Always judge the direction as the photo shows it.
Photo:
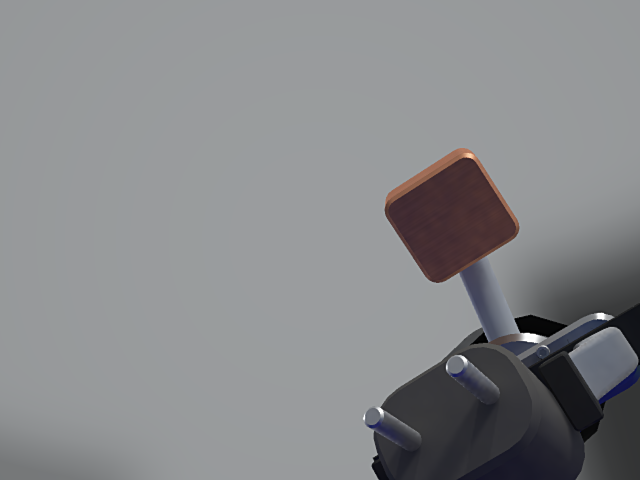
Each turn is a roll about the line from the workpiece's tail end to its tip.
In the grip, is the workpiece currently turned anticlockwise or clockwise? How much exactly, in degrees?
0 degrees
